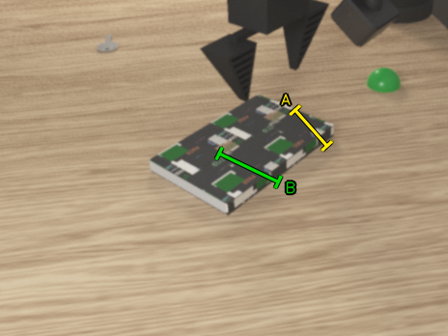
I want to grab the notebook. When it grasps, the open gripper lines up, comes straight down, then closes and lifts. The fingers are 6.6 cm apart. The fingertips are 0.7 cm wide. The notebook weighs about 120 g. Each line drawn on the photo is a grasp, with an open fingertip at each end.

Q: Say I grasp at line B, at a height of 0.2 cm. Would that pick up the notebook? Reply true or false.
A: false
